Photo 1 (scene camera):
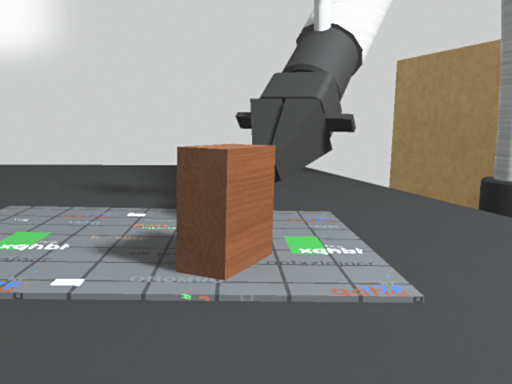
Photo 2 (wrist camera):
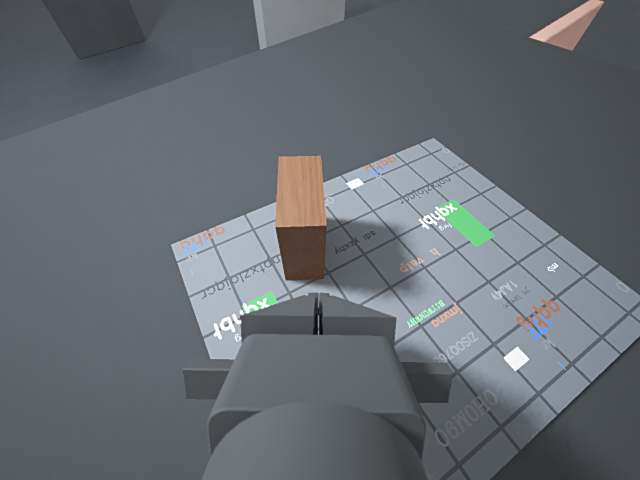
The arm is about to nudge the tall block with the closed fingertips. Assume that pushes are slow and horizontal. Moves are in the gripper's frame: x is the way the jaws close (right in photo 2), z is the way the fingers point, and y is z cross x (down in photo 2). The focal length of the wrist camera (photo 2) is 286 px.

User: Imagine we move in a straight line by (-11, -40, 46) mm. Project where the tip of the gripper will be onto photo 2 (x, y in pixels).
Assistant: (303, 222)

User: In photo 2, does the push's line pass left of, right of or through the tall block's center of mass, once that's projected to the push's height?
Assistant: Through it

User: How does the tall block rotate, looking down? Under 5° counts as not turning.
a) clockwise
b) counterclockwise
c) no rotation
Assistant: c

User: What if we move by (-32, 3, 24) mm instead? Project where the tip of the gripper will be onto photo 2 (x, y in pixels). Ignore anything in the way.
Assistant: (268, 295)

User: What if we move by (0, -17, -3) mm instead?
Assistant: (319, 282)

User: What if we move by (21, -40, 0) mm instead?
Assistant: (359, 237)

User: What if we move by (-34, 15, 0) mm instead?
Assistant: (257, 331)

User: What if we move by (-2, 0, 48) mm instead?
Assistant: (316, 277)

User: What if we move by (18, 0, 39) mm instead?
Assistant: (345, 282)

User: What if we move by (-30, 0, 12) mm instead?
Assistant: (267, 298)
